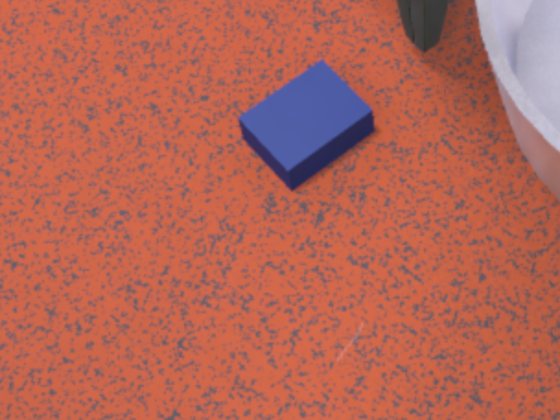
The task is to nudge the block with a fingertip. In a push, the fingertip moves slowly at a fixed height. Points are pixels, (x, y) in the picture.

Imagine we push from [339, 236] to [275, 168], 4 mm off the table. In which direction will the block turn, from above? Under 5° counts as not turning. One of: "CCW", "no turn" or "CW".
CW
